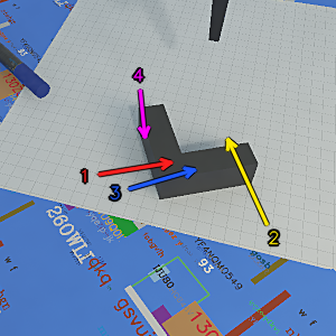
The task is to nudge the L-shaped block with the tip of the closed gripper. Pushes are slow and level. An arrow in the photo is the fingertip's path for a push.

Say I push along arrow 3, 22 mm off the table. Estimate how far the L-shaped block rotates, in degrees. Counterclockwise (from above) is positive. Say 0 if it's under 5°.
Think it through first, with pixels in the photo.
The push goes from (129, 188) to (194, 169).
In the photo, it goes mostly right.
The center of mass is at (184, 157). Projected to the push's height, it's at (185, 151).
The push's line passes below the center of mass.
Pushing right, below the center of mass, turns it counterclockwise.
Answer: 31
